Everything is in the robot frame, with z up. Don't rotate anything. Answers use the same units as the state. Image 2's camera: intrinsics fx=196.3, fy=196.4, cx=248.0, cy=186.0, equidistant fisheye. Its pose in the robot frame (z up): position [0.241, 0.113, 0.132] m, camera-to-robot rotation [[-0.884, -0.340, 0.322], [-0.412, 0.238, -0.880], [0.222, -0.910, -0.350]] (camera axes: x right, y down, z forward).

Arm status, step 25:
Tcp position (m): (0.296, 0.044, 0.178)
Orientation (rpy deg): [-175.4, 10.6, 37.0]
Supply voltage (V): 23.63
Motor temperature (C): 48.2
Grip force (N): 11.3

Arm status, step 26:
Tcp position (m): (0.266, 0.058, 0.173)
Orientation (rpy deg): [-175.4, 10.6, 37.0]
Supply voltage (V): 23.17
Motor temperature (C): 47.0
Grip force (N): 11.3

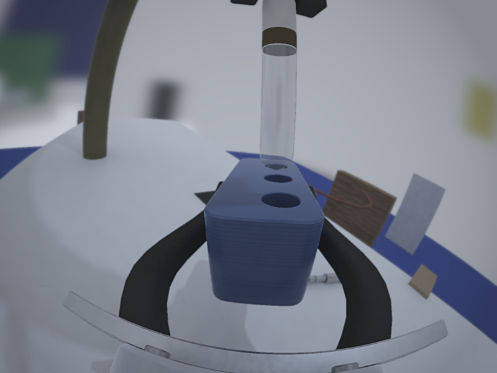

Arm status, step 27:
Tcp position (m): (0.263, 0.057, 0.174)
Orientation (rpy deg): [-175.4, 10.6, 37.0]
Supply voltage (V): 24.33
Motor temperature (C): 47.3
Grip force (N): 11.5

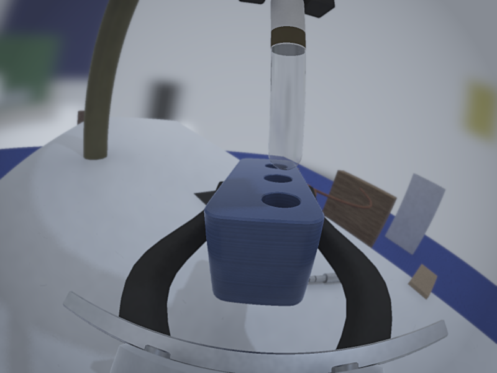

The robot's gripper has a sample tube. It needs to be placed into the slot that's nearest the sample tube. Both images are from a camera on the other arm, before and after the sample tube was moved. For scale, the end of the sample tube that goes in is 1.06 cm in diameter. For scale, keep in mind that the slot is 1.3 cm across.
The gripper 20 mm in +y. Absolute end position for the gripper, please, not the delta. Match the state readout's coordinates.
(0.263, 0.077, 0.174)
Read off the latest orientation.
[-175.4, 10.6, 37.0]
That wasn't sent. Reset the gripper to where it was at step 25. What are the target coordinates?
(0.296, 0.044, 0.178)
